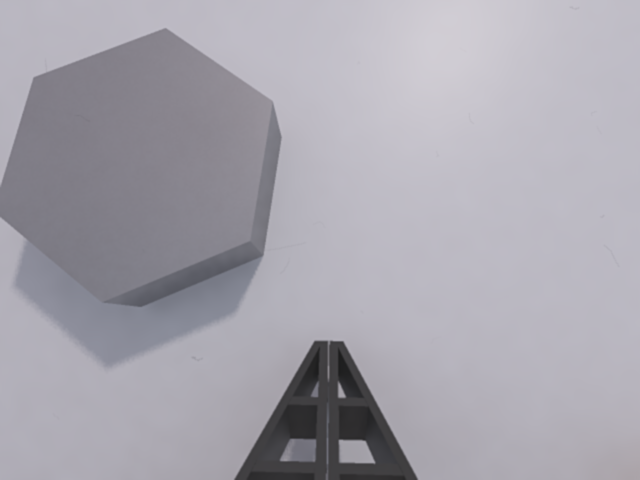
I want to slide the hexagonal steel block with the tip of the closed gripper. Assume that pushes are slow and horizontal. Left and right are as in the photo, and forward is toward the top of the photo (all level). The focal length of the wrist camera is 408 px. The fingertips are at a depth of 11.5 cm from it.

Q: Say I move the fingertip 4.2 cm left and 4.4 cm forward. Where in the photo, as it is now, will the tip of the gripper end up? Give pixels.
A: (189, 206)

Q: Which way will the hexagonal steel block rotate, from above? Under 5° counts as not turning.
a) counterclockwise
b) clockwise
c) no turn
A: c

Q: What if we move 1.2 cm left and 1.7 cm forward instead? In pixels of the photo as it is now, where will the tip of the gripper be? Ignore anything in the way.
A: (286, 296)

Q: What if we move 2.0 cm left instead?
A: (256, 356)
